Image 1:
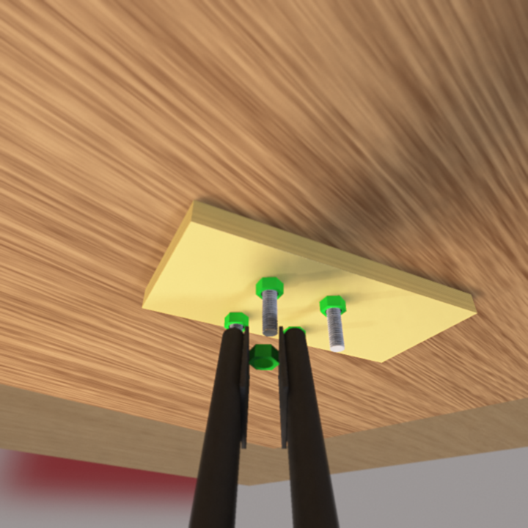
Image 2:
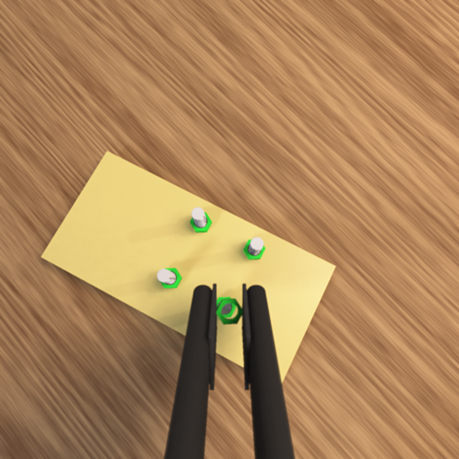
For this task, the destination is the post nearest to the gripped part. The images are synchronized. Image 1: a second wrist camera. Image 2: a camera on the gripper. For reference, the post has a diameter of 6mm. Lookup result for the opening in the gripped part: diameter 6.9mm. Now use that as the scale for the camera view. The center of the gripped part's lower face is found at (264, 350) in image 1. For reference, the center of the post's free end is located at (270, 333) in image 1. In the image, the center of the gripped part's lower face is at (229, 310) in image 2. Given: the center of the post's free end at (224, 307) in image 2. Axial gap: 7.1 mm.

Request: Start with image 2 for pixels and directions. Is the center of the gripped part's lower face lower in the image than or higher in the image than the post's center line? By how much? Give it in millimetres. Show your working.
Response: Leading end at (229, 310), post at (224, 307)
Gap along the axis ≈ 7.1 mm
Pushed straight on, it lands at (229, 309)
Its miss has a component of 2.3 px toward the bottom of the picture
Scale that way ≈ 2.38 px/mm
Offset = 2.3 / 2.38 = 1.0 mm
So: 1.0 mm lower

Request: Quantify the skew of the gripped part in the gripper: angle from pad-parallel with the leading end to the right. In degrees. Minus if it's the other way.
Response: -3

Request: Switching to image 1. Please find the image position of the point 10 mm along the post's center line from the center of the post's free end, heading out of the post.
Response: (270, 359)

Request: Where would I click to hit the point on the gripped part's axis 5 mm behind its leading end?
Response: (263, 363)

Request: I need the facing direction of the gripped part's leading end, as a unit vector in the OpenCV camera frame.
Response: [0.05, -0.74, 0.67]

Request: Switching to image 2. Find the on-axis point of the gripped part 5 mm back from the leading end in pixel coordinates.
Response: (229, 312)

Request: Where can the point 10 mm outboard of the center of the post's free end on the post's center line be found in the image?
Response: (223, 308)

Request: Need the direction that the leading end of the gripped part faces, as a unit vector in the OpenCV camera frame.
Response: [-0.05, 0.08, 1.00]

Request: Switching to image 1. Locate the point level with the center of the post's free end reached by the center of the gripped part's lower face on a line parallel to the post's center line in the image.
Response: (264, 332)
